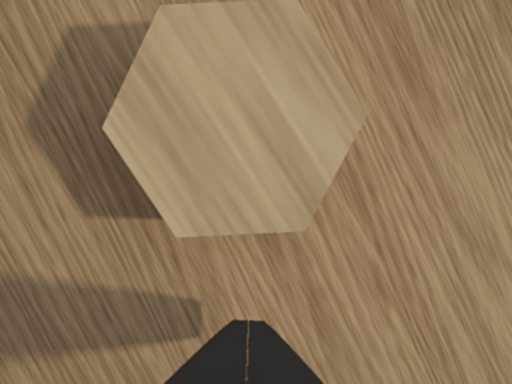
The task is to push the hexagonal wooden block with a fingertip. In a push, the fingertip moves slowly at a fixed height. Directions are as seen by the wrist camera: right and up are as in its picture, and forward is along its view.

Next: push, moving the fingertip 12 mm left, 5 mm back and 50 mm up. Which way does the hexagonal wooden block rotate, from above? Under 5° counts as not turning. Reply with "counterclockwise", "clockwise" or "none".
clockwise
